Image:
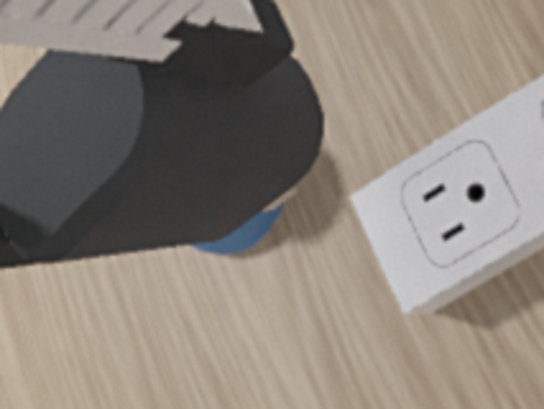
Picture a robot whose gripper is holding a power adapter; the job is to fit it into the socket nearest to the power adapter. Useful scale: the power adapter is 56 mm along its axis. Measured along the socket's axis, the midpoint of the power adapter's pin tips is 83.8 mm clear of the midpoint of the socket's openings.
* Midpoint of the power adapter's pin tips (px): [289, 150]
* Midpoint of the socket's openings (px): [458, 203]
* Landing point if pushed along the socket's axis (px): [459, 203]
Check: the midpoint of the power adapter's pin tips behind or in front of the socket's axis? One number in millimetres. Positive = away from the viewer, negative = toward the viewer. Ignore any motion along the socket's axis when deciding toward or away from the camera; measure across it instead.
-0.2
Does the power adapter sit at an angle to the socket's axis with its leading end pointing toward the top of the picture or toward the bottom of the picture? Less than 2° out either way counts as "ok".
Up
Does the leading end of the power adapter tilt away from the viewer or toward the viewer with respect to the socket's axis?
Away
